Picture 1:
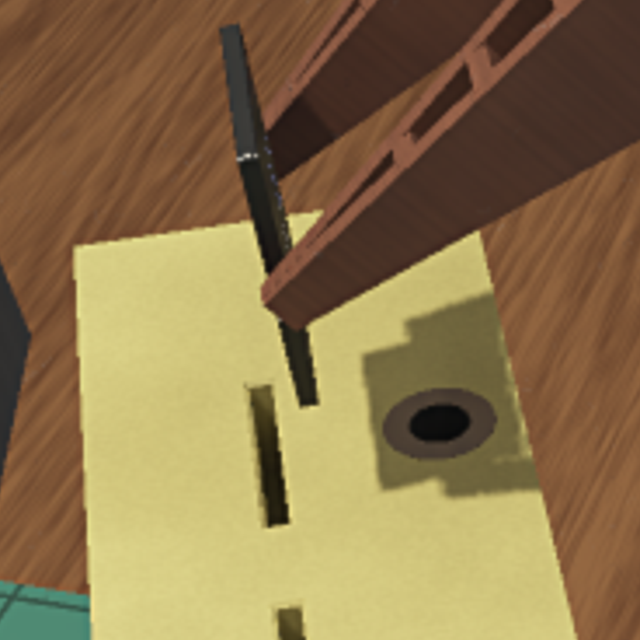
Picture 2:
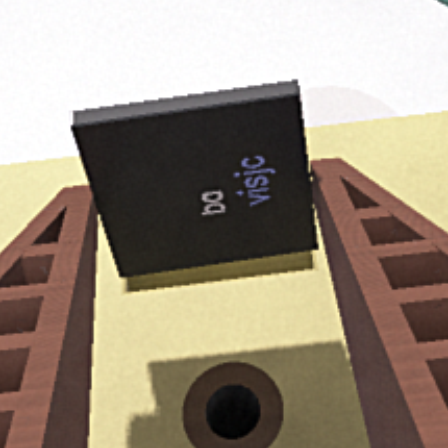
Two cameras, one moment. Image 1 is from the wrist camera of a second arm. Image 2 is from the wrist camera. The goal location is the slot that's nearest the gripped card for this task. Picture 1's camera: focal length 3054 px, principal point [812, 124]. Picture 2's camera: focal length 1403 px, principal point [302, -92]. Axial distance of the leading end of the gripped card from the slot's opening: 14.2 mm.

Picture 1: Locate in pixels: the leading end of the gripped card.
[299, 335]
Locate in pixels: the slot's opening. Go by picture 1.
[268, 450]
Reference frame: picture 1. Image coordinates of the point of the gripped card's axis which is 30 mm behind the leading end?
[242, 105]
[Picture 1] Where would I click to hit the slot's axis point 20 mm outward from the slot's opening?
[245, 300]
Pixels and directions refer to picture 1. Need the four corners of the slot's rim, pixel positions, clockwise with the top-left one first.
[248, 384], [271, 380], [290, 521], [265, 525]
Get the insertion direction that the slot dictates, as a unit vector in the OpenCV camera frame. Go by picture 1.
[0.02, 0.84, 0.55]
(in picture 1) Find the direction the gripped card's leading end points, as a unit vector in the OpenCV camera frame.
[0.09, 0.80, 0.59]
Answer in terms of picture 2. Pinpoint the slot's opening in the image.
[219, 270]
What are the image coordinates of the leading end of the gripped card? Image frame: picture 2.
[219, 257]
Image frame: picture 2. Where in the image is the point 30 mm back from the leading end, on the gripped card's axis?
[187, 113]
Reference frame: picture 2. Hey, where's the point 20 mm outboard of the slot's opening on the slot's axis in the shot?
[208, 198]
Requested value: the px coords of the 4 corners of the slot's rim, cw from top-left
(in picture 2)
[125, 272], [311, 249], [314, 267], [126, 291]
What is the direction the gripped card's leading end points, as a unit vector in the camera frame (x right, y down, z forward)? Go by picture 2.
[0.07, 0.68, 0.73]
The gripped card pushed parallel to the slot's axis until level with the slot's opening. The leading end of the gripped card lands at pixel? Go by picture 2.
[226, 305]
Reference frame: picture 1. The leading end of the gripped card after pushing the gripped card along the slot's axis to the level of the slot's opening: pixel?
[313, 440]
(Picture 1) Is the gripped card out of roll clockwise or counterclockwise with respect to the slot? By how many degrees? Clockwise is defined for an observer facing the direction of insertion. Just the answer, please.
0.0 degrees
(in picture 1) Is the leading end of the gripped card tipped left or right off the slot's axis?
Right
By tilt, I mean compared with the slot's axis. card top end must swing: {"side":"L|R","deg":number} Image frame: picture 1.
{"side":"R","deg":4.6}
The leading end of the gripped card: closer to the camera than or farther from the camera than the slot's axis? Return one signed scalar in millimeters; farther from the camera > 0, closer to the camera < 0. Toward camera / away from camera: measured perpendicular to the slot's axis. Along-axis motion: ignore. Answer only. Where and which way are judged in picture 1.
0.4
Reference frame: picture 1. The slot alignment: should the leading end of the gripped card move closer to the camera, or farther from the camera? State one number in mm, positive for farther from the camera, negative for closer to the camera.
-0.4
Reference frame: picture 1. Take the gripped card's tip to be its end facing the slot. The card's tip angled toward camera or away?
away
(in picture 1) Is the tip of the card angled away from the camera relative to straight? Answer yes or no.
yes
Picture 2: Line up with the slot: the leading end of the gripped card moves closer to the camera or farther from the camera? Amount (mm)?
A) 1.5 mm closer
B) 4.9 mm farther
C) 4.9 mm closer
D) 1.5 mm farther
B
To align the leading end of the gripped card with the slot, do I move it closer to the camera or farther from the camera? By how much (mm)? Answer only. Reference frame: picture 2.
Farther, 4.9 mm
